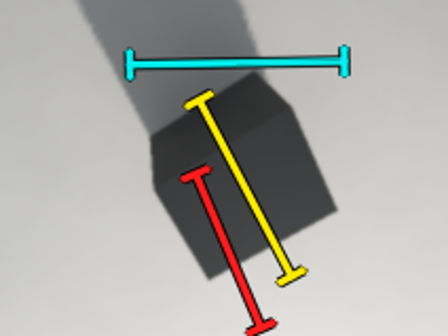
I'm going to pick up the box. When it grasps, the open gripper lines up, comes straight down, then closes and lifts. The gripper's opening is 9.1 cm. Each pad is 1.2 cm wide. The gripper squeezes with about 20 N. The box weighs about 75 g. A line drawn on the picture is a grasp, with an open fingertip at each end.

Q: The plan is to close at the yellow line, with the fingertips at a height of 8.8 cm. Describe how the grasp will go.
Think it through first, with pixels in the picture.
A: Open fingertips: (199, 100) and (291, 276)
Way in: clear.
The fingers overlap it by 0.7 cm from their tips.
Width at the pads: 4.9 cm
Once gripped, the pads press on it head-on.
Weight: about 75 g
Center of mass: (232, 169), 0.2 cm horizontally from the middle of where it's gripped
The pads can hold that.
Answer: It's held firmly, and lifts cleanly.
